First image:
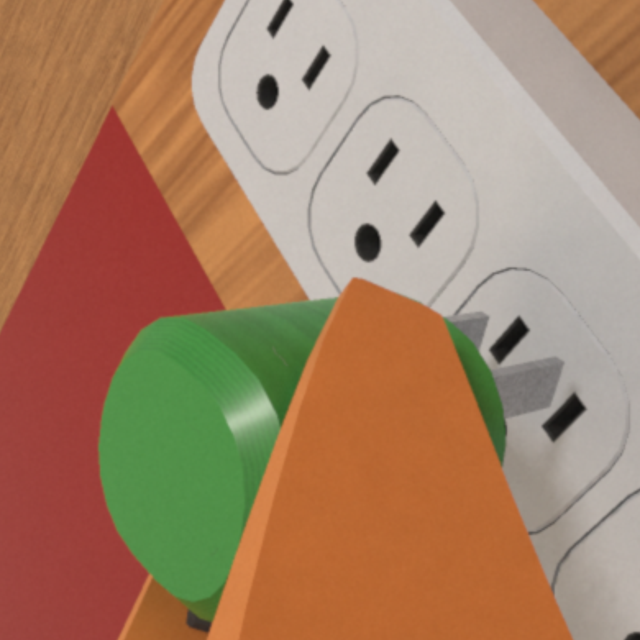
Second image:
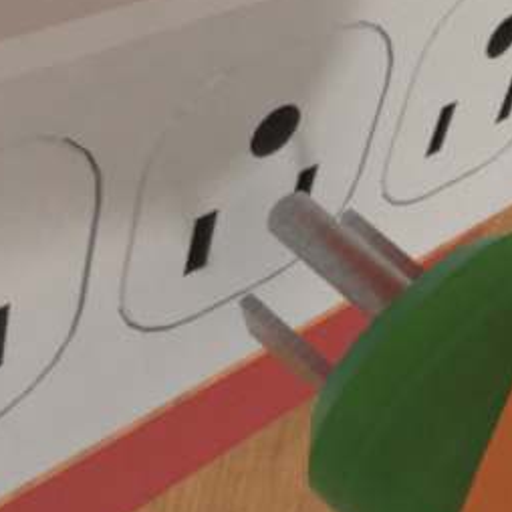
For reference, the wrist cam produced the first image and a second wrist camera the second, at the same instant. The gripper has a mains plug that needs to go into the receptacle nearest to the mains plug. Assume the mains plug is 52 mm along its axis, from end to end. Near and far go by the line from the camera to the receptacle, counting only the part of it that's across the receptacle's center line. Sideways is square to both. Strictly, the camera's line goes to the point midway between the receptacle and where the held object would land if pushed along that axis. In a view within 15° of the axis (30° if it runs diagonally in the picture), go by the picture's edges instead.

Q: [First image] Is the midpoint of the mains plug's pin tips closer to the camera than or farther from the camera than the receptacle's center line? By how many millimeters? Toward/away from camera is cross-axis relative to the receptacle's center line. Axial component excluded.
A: 3.5 mm closer
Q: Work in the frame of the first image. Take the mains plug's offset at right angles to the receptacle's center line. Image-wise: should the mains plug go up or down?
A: Down
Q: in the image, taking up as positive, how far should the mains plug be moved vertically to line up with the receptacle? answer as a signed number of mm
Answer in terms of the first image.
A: -1.3 mm
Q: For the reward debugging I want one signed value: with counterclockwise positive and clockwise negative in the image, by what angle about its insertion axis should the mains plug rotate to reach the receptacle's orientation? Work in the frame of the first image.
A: -24°
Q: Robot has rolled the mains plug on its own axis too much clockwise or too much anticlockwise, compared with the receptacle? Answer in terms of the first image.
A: anticlockwise
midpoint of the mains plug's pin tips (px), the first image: (505, 392)
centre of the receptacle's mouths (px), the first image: (514, 401)
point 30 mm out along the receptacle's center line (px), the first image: (351, 441)
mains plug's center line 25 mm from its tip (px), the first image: (366, 425)
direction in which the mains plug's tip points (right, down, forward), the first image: [0.71, -0.01, 0.70]
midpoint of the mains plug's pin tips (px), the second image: (291, 241)
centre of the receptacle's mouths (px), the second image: (263, 178)
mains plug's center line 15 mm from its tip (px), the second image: (404, 338)
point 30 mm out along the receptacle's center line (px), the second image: (495, 375)
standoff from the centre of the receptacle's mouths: 5.4 mm
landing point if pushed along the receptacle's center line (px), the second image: (253, 208)
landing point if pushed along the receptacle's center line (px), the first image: (531, 386)
